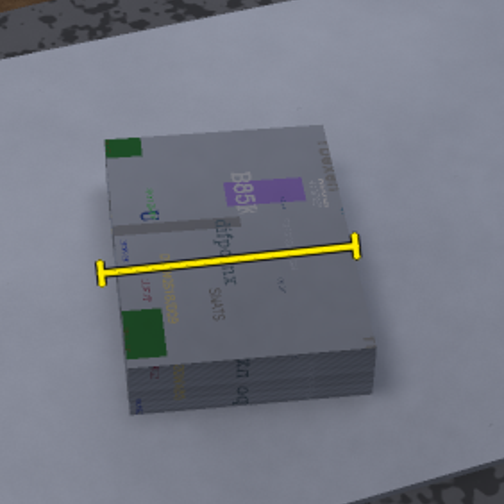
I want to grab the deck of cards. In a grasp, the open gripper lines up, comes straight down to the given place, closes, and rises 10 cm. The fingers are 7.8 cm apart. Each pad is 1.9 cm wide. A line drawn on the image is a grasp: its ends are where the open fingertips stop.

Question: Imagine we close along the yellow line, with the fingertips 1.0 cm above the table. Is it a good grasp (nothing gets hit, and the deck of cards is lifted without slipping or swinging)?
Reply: Yes.
